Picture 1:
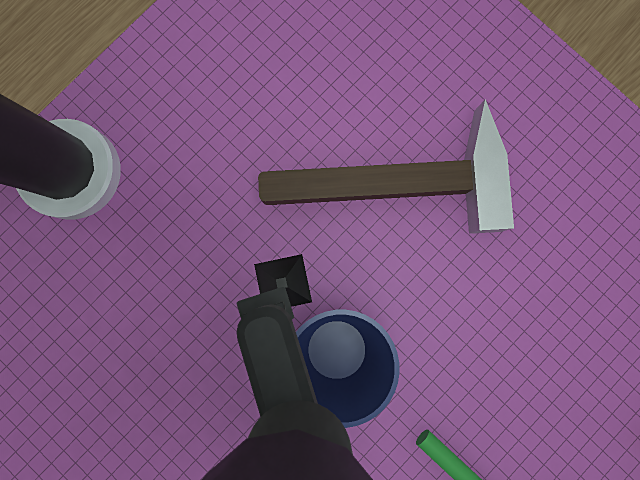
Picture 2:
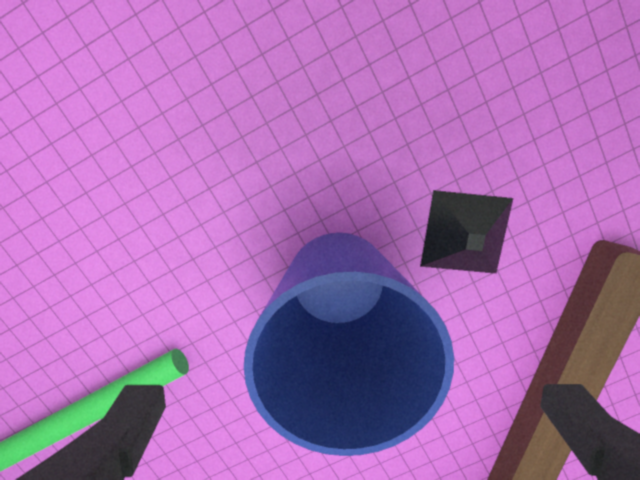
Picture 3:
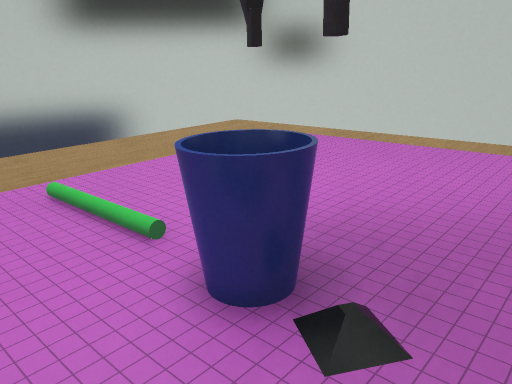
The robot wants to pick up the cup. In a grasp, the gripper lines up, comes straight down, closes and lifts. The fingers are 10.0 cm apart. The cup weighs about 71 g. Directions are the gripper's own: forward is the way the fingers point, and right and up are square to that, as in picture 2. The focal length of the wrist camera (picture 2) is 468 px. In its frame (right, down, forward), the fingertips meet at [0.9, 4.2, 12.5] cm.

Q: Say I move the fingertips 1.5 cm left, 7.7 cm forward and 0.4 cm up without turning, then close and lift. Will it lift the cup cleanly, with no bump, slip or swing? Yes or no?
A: No
